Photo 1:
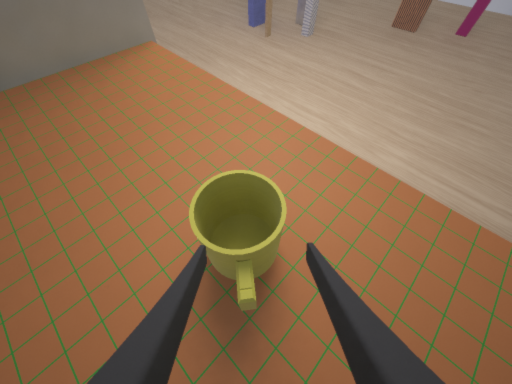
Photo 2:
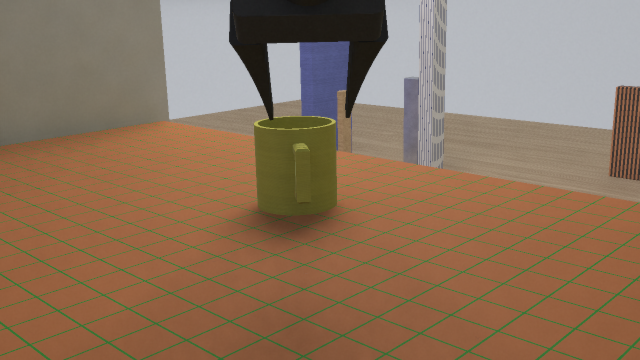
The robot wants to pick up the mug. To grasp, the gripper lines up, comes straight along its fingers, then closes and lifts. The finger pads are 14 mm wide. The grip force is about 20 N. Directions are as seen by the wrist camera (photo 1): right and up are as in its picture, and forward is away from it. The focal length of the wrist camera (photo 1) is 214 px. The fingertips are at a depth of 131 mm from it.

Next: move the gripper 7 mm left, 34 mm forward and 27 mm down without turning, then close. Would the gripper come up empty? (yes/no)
no

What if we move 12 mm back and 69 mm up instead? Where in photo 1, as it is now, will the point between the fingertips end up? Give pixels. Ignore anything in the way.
(256, 133)

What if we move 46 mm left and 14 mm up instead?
(182, 229)

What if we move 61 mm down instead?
(256, 352)

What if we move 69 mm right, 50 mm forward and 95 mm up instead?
(337, 123)

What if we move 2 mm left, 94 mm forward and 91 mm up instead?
(254, 140)

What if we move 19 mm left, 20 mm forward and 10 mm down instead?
(229, 258)

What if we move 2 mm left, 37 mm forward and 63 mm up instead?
(253, 158)

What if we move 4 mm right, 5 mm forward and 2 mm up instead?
(262, 247)
